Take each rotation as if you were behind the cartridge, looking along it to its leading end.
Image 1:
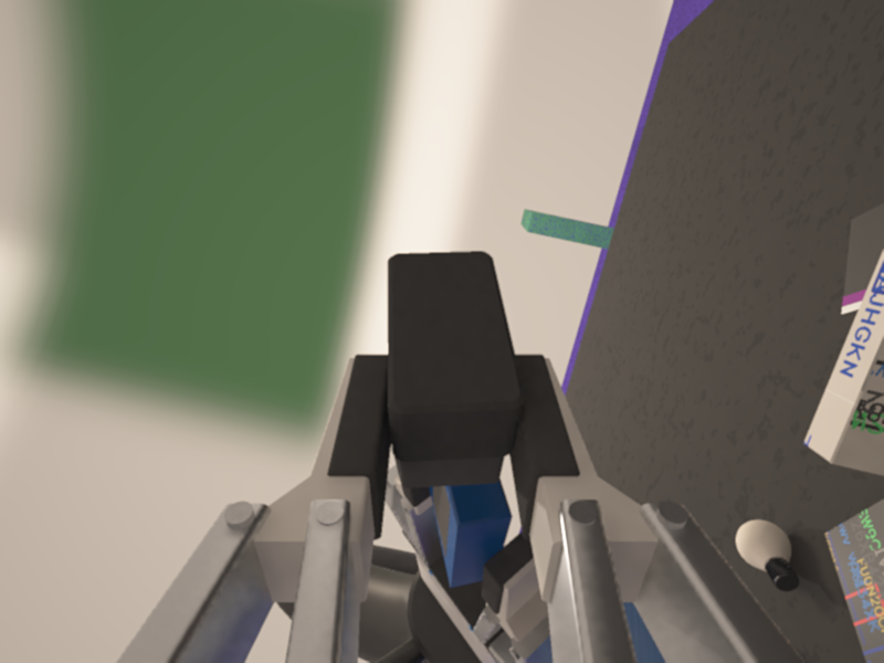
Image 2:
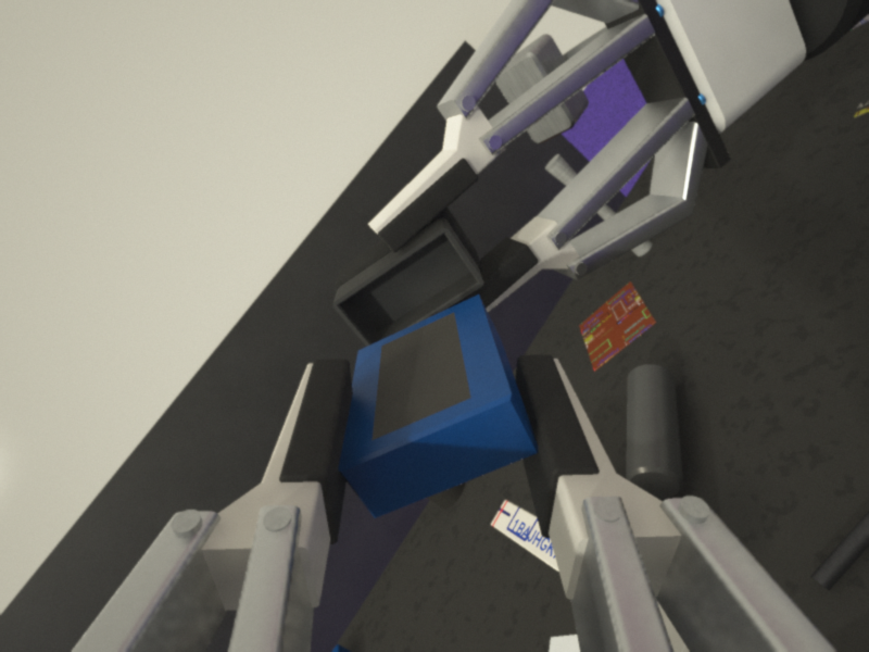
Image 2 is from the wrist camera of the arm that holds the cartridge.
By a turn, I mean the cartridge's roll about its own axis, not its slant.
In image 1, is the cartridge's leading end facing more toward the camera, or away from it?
toward
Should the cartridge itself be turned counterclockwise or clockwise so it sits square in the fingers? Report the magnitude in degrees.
26° clockwise
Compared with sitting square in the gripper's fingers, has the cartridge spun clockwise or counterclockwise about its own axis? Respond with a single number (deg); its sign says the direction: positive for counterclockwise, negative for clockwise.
26
